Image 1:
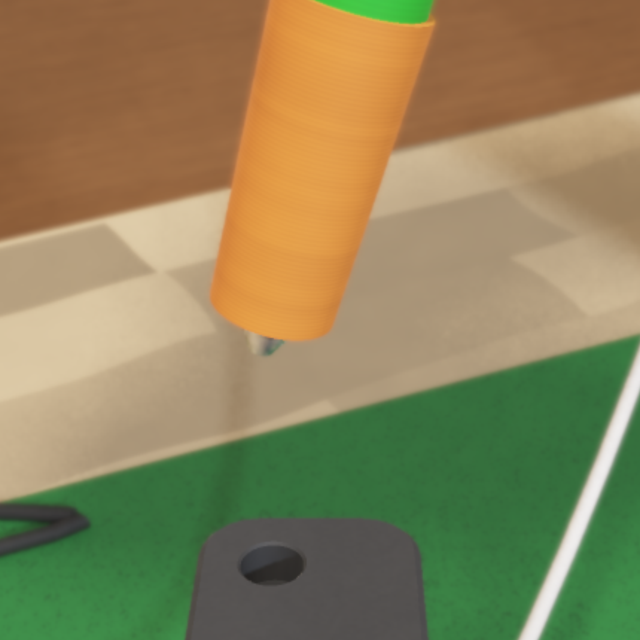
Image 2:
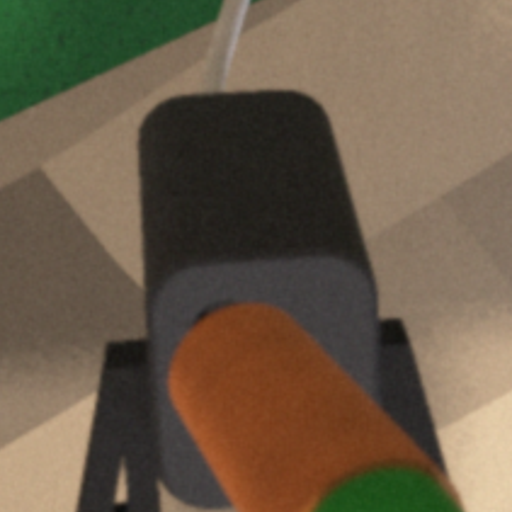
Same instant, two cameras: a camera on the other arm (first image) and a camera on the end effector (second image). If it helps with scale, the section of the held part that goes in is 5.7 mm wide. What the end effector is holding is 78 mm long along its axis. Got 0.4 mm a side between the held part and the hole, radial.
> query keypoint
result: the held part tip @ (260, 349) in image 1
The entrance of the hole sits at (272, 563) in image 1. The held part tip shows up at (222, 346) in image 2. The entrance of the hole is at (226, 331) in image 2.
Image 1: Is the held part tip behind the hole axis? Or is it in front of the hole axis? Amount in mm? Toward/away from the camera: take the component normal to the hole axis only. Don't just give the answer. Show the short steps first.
Image 1: leading end at (260, 349), hole at (272, 563)
Image 2: leading end at (222, 346), hole at (226, 331)
Let g be the gap along the axis, d the offset away from image 1's camera, and s the offset to the right in image 1
s ≈ -0.4 mm
In image 1 it looks 21.0 mm out along the axis: 0.78 g + 0.63 d = 21.0
In image 2 it looks 1.3 mm out along the axis: 0.46 g - 0.89 d - 0.01 s = 1.3
Solving: g = 19.8 mm, d = 8.8 mm
So: 8.8 mm behind
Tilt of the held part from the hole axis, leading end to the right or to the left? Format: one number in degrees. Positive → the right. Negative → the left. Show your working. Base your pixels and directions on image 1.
Leading end at (260, 349)
30 mm back along its center line: (337, 64)
If it were straight, that would be at (249, 54)
The difference has a component of 87.6 px to the right
At about 11.23 px/mm, that's 87.6 / 11.23 = 7.8 mm
Its rear end leans asin(7.8 / 30) = 15° that way, so its leading end points to the left
So: -15
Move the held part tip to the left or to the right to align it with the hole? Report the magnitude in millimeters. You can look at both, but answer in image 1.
0.4 mm right
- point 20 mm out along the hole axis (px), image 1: (266, 394)
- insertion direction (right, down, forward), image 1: [0.00, 0.88, 0.47]
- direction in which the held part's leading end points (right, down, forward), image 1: [-0.26, 0.86, 0.44]
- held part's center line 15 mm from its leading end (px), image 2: (279, 421)
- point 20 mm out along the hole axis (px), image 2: (239, 432)
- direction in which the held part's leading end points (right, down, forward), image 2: [-0.49, -0.34, 0.80]
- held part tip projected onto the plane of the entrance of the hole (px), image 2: (211, 252)
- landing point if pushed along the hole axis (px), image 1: (266, 510)
